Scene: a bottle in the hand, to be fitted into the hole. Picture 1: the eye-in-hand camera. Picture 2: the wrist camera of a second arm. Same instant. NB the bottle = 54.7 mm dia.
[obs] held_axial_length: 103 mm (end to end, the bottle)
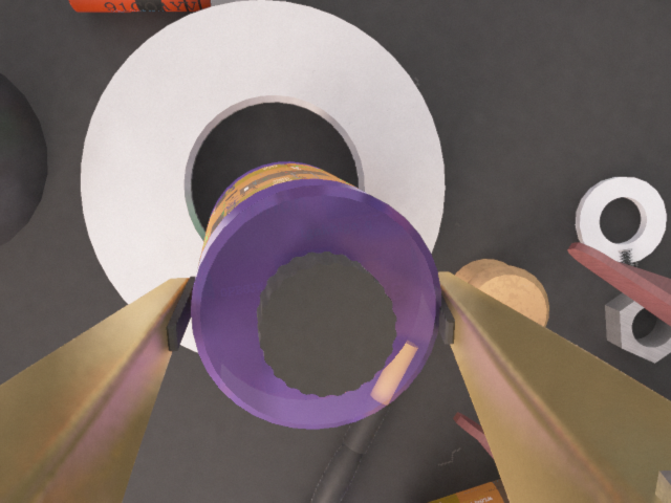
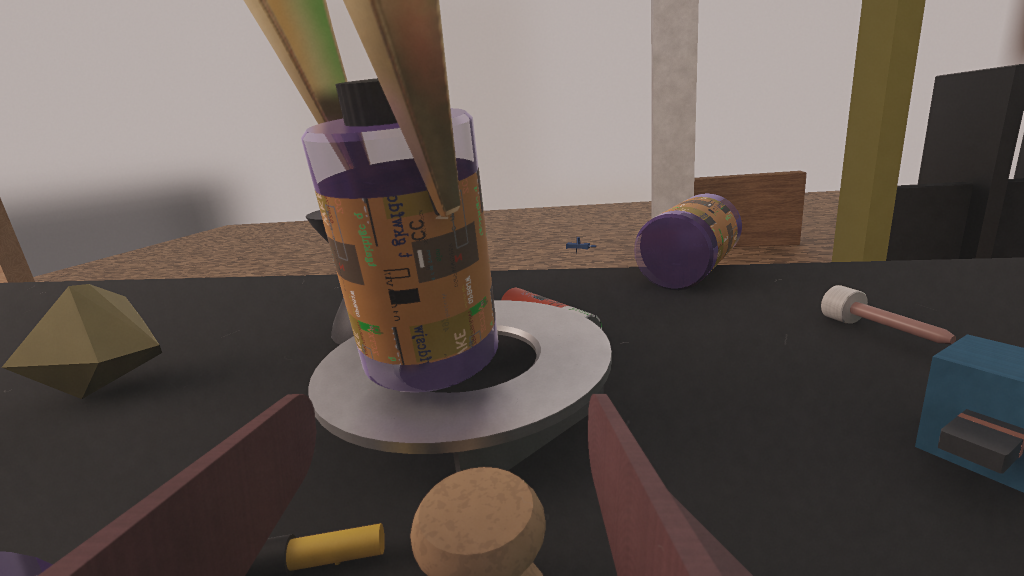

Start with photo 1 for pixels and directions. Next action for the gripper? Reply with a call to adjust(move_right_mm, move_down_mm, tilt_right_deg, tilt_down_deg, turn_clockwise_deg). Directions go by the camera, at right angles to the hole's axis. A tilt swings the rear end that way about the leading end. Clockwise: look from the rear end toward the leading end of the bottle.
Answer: adjust(-4.6, -18.3, -7, -5, 0)

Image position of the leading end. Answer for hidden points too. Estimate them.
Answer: (286, 240)

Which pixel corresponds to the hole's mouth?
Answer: (274, 187)

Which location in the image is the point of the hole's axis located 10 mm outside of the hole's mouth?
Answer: (272, 187)

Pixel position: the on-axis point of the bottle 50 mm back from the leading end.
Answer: (301, 272)

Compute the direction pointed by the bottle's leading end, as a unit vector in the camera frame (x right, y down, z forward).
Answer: [-0.14, -0.19, 0.97]

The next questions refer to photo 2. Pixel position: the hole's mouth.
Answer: (467, 353)

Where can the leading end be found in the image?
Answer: (432, 351)

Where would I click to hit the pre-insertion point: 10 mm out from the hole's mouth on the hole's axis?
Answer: (465, 333)

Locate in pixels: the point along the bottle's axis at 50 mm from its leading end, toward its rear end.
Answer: (410, 236)

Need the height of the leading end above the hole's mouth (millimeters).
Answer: 9 mm

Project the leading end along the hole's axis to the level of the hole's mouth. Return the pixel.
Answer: (435, 371)

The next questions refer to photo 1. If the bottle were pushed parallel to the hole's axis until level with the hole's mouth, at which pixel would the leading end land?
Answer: (287, 238)
